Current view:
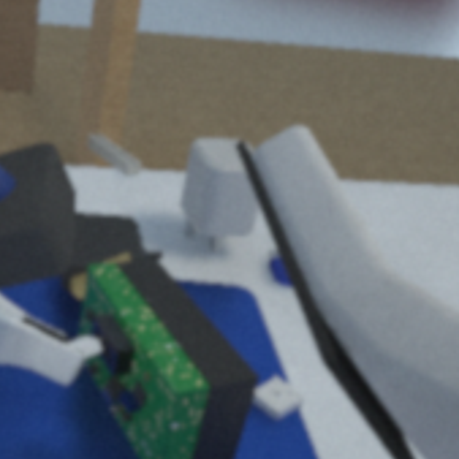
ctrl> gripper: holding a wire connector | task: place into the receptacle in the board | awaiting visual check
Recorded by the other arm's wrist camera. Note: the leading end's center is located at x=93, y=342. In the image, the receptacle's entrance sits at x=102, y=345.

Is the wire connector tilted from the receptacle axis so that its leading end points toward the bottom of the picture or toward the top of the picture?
up

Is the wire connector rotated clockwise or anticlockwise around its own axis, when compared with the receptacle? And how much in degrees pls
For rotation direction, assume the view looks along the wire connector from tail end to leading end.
Hard to tell from this view: somewhere between 13.0° anticlockwise and 46.0° anticlockwise. I'd look again from closer, or from another side.

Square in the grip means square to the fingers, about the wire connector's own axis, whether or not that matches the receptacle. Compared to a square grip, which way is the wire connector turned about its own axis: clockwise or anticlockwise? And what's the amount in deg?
Can't tell exactly from this view: somewhere between 10.0° clockwise and 24.0° anticlockwise. A closer look or another angle would help.

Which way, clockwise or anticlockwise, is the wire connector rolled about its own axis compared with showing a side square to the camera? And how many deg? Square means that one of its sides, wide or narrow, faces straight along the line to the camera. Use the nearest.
Hard to tell from this view: probably between 27.0° clockwise and 6.0° anticlockwise. I'd look again from closer, or from another side.

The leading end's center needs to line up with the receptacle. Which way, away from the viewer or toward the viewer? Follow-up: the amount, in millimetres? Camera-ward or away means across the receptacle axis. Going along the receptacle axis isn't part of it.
Hard to tell from this view: probably between 3.0 mm toward and 10.0 mm away. A closer look or another angle would help.

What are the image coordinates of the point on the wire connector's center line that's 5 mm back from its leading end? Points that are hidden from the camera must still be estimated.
x=82, y=347

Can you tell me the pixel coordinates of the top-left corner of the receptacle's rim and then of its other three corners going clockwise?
x=95, y=328, x=111, y=353, x=109, y=363, x=94, y=339

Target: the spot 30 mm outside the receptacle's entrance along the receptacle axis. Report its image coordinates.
x=30, y=357

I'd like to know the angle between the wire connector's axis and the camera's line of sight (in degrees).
73.3°

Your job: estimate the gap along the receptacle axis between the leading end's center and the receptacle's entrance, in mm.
3.2 mm

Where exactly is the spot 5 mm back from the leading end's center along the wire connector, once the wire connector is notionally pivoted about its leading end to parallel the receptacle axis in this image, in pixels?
x=82, y=344

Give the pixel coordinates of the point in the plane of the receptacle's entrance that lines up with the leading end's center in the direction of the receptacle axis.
x=100, y=341
